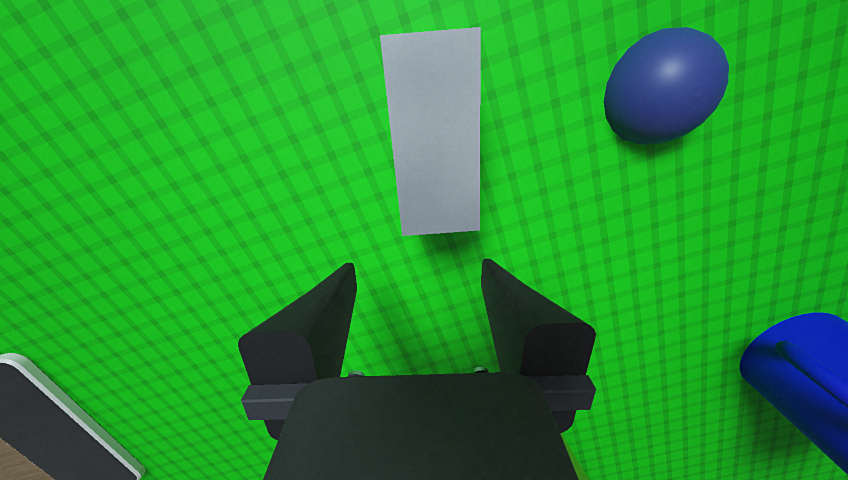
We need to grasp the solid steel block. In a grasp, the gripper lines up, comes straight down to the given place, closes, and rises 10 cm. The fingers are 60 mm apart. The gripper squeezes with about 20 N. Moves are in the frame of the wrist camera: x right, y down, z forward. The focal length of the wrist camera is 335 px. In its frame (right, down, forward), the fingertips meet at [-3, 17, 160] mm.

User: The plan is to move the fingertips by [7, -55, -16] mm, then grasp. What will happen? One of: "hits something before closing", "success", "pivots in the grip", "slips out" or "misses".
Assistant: success
